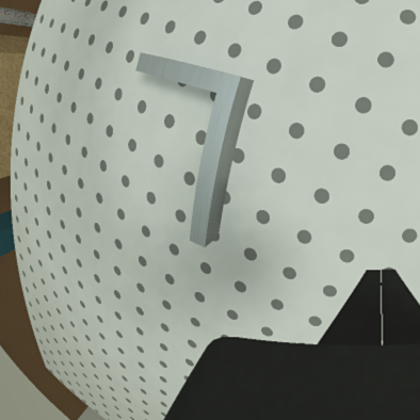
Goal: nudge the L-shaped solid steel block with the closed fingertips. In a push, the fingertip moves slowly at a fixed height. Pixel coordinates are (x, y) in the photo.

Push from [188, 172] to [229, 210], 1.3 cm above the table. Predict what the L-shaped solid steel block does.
It slides, and turns counterclockwise by about 20° (seen from above).
